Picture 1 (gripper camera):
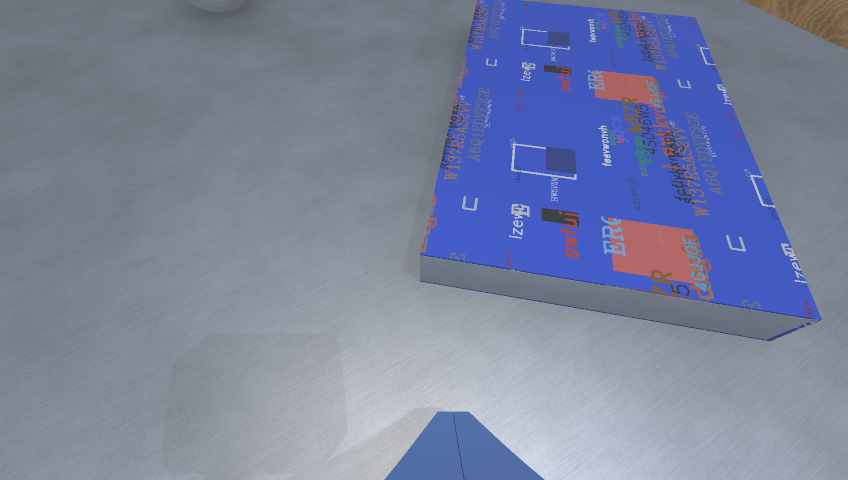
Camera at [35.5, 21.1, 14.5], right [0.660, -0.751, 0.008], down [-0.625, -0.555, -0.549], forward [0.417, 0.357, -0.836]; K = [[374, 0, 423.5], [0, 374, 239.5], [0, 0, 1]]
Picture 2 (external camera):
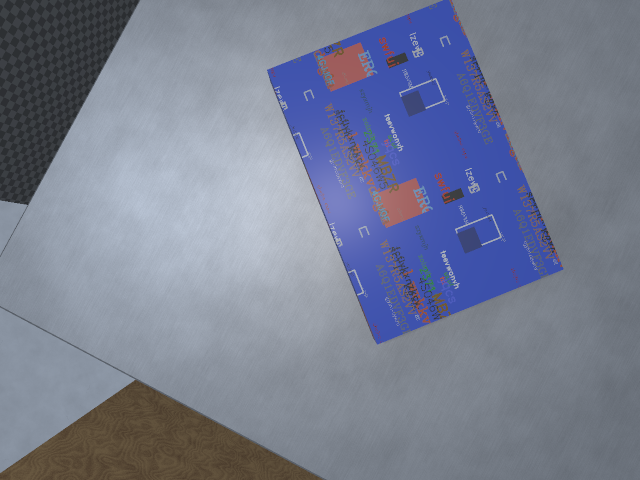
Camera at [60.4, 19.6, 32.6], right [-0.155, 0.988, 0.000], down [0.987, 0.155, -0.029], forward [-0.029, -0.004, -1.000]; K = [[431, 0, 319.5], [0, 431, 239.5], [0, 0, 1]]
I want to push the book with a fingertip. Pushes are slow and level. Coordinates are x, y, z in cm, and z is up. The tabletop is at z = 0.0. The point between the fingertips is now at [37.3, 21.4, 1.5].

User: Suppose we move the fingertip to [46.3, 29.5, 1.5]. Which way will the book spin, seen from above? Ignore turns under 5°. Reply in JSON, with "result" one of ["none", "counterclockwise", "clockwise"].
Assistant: {"result": "clockwise"}

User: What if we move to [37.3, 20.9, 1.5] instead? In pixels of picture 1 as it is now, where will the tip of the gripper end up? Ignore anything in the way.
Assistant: [463, 438]
